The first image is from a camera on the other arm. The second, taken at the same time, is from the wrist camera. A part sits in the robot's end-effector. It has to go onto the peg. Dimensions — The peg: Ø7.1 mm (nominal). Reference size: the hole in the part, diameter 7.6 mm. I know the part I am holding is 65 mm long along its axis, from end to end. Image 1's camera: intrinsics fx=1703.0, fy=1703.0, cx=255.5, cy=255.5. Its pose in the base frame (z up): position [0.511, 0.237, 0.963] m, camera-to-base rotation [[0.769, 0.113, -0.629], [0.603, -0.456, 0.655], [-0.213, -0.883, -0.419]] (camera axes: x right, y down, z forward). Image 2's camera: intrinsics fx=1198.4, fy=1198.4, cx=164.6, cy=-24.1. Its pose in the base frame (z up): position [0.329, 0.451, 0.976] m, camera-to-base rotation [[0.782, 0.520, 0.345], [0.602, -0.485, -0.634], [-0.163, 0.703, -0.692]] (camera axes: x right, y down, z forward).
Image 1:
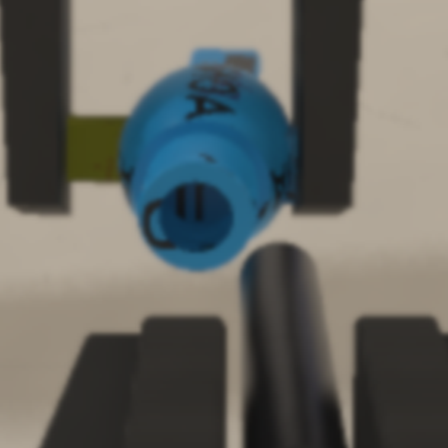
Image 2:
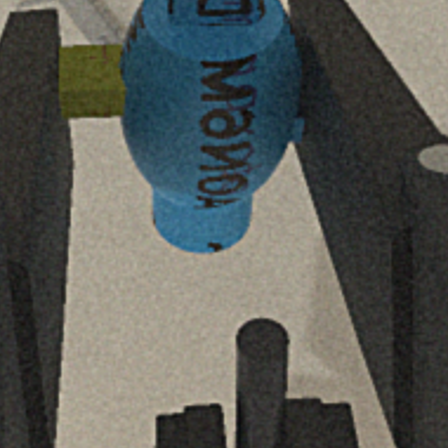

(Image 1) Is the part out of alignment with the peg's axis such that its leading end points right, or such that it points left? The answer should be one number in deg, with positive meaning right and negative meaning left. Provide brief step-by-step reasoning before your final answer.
Leading end at (195, 217)
50 mm back along its center line: (220, 91)
If it were straight, that would be at (203, 115)
The difference has a component of 17.0 px right
At about 7.75 px/mm, that's 17.0 / 7.75 = 2.2 mm
Its rear end leans asin(2.2 / 50) = 3° that way, so its leading end points left
So: -3
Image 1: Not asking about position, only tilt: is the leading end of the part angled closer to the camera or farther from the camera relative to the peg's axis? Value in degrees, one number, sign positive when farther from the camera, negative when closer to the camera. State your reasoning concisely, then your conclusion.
Leading end at (195, 217)
50 mm back along its center line: (220, 91)
If it were straight, that would be at (203, 115)
The difference has a component of 24.1 px closer to the camera
At about 7.63 px/mm, that's 24.1 / 7.63 = 3.2 mm
Its rear end leans asin(3.2 / 50) = 4° that way, so its leading end points farther from the camera
So: 4
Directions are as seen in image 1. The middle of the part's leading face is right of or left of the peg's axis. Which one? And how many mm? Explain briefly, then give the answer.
Leading end at (195, 217), peg at (279, 280)
Gap along the axis ≈ 24.0 mm
Pushed straight on, it lands at (190, 289)
Its miss has a component of 88.7 px left
Scale that way ≈ 11.42 px/mm
Offset = 88.7 / 11.42 = 7.8 mm
So: Left, 7.8 mm
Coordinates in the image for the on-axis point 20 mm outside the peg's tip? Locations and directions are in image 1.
(273, 219)
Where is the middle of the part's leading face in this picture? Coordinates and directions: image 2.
(201, 214)
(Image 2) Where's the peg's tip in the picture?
(262, 339)
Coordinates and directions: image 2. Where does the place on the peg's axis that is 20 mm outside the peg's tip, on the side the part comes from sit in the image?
(265, 237)
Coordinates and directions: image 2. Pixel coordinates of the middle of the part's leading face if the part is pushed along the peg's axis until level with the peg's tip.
(203, 338)
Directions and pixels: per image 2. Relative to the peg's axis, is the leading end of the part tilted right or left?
Left
